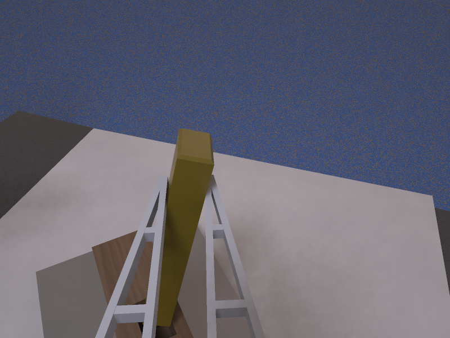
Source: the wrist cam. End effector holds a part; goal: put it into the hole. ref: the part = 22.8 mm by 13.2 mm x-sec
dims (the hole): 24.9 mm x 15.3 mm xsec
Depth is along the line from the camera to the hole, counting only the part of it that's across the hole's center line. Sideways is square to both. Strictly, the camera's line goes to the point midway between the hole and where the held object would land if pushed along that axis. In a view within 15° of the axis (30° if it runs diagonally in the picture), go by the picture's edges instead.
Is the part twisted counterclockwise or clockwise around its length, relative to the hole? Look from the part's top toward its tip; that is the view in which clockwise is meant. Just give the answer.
clockwise

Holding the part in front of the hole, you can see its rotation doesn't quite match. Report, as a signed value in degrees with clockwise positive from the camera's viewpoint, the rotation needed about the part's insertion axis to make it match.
-23.9 degrees

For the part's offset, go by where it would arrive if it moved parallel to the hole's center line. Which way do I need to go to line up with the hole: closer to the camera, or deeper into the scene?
Closer to the camera.

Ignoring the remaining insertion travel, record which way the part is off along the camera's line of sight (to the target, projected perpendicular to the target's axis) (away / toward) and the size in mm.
Away, 3.3 mm

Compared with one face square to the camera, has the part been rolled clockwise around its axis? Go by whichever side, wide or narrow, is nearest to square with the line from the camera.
no

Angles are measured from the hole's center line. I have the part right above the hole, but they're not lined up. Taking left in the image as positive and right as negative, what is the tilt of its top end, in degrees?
-16.8°

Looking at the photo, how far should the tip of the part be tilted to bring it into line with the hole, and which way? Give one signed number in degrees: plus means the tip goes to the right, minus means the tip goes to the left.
16.8°

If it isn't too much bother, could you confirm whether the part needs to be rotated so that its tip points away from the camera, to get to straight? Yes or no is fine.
Yes

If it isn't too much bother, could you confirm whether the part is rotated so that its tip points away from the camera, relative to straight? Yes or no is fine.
No

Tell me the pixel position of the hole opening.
(153, 318)

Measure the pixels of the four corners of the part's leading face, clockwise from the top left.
(149, 288), (169, 291), (167, 325), (144, 323)

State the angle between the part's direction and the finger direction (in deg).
98.9

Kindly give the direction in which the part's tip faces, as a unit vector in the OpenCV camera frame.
[-0.24, 0.83, 0.51]

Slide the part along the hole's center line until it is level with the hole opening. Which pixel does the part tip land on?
(159, 310)
